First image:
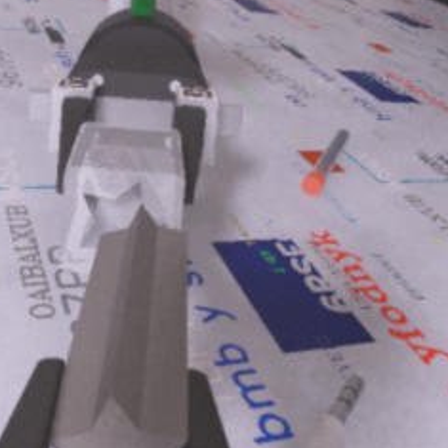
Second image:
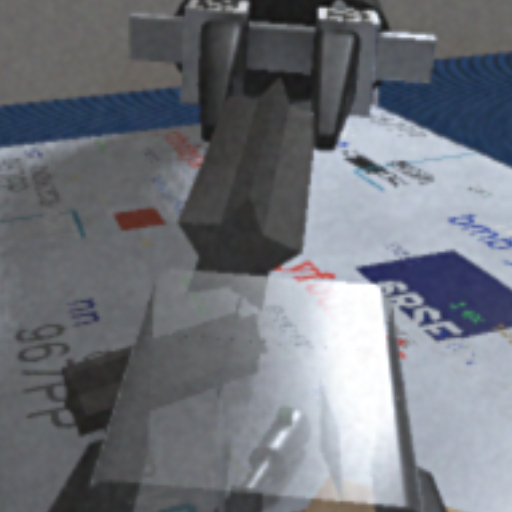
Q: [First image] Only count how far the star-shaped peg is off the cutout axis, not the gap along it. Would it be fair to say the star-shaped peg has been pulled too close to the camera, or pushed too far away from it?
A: pulled
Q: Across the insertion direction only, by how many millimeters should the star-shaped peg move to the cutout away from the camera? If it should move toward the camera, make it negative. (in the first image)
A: +6 mm
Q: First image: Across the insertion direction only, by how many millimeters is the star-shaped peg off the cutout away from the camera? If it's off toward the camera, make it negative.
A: -6 mm
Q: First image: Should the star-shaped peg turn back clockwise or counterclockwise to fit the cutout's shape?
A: clockwise
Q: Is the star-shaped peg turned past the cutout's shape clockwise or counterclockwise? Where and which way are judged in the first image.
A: counterclockwise
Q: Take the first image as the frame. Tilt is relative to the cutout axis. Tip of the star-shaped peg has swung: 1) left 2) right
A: 2
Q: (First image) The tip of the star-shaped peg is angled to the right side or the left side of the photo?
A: It is angled to the right side.
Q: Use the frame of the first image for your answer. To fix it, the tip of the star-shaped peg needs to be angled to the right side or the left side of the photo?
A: It needs to be angled to the left side.
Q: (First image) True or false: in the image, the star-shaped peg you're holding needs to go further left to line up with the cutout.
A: True
